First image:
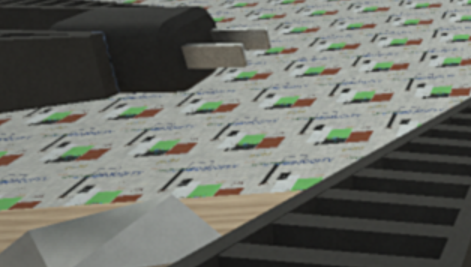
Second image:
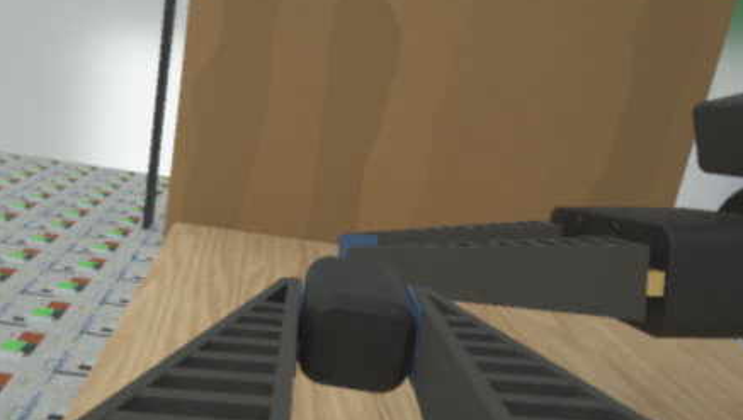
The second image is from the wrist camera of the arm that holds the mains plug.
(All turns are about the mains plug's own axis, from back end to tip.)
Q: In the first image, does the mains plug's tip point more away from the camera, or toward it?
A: toward
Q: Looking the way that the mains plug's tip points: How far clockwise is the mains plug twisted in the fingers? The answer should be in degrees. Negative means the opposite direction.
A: 5
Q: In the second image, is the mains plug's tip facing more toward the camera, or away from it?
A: away
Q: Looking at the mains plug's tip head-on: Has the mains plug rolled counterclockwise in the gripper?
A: yes
